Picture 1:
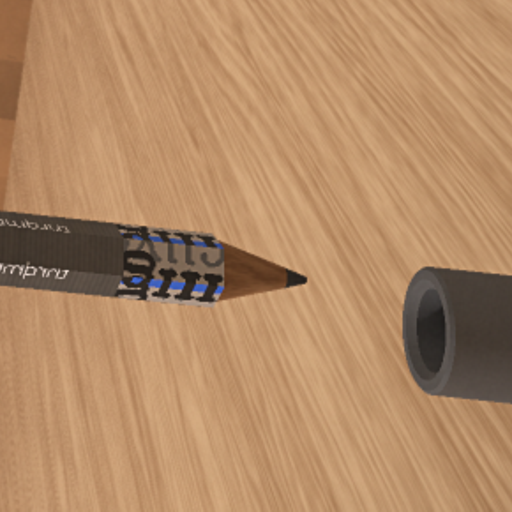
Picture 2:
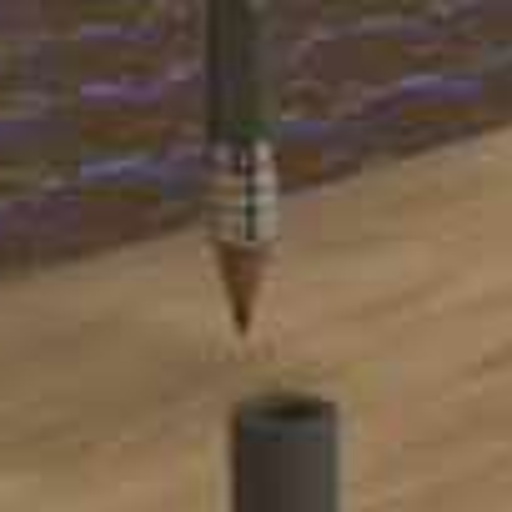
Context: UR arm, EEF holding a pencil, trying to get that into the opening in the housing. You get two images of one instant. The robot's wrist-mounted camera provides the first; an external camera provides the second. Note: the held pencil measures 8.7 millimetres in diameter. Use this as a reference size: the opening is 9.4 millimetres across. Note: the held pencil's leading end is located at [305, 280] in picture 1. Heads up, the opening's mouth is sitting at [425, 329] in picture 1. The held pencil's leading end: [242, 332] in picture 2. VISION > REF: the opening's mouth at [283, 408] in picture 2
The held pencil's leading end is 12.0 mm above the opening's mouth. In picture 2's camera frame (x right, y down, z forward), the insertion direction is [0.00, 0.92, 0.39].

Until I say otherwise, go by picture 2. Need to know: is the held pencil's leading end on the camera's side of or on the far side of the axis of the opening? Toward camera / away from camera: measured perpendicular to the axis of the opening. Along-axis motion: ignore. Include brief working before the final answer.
Picture 2: leading end at [242, 332], opening at [283, 408]
Picture 1: leading end at [305, 280], opening at [425, 329]
Let g be the gap along the axis, d the offset away from picture 2's camera, and s the offset to the right in picture 2
s ≈ -5.1 mm
In picture 2 it looks 9.5 mm out along the axis: 0.95 g + 0.32 d = 9.5
In picture 1 it looks 13.4 mm out along the axis: 0.92 g - 0.38 d - 0.05 s = 13.4
Solving: g = 11.9 mm, d = -5.7 mm
So: camera's side
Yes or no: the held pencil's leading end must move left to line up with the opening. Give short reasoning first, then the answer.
Leading end at [242, 332], opening at [283, 408]
Gap along the axis ≈ 12.0 mm
Pushed straight in, it lands at [244, 423]
Its miss has a component of 39.6 px left
Scale that way ≈ 7.83 px/mm
Offset = 39.6 / 7.83 = 5.1 mm
So: no
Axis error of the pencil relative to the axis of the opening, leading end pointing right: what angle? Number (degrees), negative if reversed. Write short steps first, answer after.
Leading end at [242, 332]
30 mm back along its center line: [241, 90]
If it were straight, that would be at [236, 94]
The difference has a component of 4.3 px right
At about 8.25 px/mm, that's 4.3 / 8.25 = 0.5 mm
Its back end leans asin(0.5 / 30) = 1° that way, so its leading end points left
So: -1
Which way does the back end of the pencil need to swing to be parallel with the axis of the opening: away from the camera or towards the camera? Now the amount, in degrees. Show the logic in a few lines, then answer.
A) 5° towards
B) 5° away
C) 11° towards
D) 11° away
If it were straight, the pencil would be seen about 73° from end-on
It's seen about 78° from end-on
Its back end leans 78 - 73 = 5° away from the camera, so its leading end points towards the camera
So: A
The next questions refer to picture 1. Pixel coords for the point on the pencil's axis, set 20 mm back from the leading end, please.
[146, 263]
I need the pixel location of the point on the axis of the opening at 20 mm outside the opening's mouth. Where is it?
[254, 310]
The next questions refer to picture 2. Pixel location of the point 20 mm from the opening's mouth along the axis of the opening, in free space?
[281, 258]
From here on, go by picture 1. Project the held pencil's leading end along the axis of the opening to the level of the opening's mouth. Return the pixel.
[403, 290]
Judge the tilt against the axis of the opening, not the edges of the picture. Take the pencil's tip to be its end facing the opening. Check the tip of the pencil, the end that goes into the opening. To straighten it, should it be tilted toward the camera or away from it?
Toward the camera
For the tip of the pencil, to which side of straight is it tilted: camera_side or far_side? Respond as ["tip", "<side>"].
["tip", "far_side"]
